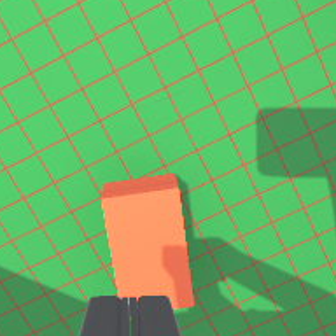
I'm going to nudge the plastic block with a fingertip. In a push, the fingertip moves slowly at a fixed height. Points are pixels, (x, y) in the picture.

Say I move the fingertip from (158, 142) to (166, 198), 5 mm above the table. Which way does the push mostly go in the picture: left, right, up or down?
down

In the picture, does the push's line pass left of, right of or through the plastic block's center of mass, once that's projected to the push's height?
Right of it

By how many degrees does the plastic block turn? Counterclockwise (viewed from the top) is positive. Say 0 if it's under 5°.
-9
